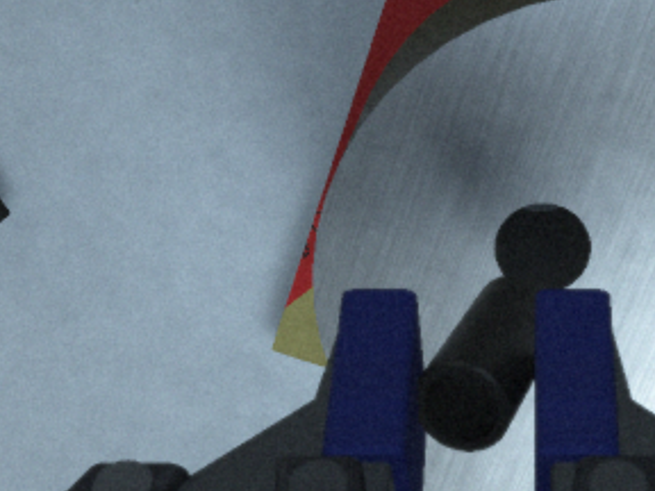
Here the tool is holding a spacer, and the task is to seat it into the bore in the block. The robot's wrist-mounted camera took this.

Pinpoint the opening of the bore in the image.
(542, 248)

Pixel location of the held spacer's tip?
(518, 315)

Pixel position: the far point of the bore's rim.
(542, 293)

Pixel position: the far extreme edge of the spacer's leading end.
(519, 355)

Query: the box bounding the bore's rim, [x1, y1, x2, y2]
[494, 203, 591, 293]

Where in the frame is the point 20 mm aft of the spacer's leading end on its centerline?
(460, 408)

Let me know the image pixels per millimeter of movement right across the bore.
9.0

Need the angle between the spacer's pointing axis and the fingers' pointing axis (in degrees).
28°

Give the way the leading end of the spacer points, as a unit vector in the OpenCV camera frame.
[0.26, -0.41, 0.87]

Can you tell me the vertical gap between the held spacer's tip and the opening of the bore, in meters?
0.012 m

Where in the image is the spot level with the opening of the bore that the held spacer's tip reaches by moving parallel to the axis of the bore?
(519, 271)

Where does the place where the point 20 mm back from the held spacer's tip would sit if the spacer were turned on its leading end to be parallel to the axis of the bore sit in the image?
(517, 408)

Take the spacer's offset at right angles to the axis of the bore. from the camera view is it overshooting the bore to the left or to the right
to the left

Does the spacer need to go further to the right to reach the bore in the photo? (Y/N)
Y

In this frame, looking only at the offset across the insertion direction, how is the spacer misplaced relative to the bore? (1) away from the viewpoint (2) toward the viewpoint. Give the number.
1

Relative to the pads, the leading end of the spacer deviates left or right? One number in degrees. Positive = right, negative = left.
+15

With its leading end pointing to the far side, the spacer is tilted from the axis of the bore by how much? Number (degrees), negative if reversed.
-1

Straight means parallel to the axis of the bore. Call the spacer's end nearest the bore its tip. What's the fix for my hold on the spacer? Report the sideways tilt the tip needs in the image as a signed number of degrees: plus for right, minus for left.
-15°
